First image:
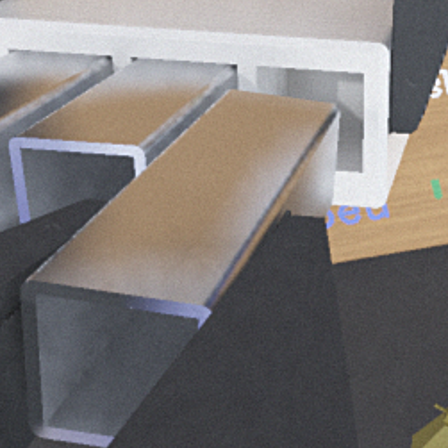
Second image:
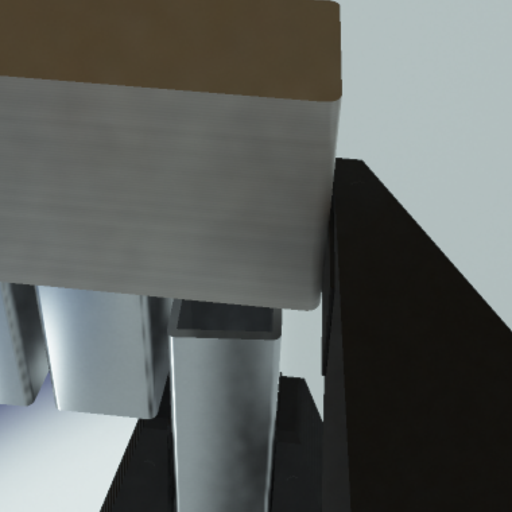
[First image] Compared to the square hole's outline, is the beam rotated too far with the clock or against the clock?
with
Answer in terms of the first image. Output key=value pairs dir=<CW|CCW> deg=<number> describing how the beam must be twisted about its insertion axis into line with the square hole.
dir=CCW deg=4
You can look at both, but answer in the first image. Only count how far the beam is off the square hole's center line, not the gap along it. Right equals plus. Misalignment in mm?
-1.9 mm
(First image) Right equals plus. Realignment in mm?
1.9 mm
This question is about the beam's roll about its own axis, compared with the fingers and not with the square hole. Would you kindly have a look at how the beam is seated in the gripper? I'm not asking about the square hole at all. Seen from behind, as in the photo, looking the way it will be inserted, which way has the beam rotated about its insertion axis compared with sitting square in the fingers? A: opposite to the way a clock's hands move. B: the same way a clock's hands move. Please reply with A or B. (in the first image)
B
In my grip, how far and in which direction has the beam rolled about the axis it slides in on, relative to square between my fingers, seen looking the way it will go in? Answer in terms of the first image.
4° clockwise
